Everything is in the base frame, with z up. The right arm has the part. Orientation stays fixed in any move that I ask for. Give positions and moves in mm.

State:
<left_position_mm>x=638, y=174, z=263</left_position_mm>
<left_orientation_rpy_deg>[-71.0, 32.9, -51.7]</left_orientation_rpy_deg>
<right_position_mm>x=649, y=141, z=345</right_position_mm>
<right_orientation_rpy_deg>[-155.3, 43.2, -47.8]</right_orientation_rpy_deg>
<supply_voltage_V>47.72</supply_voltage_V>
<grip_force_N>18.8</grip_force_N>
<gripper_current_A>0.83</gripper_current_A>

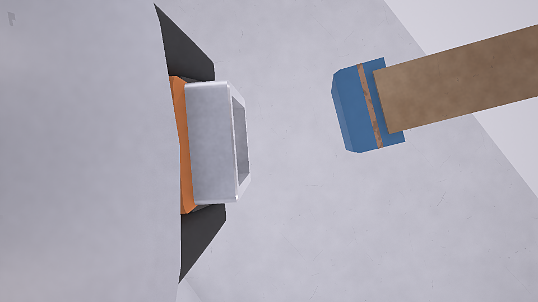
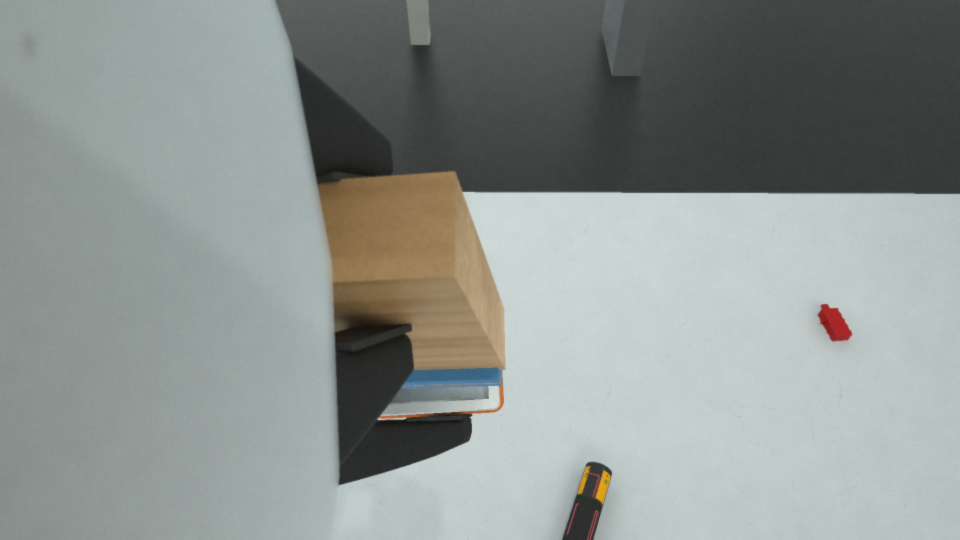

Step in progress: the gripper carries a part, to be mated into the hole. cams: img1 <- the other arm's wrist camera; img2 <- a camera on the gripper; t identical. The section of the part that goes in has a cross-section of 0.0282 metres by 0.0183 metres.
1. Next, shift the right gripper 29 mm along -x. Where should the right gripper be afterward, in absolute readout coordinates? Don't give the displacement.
x=620, y=141, z=345
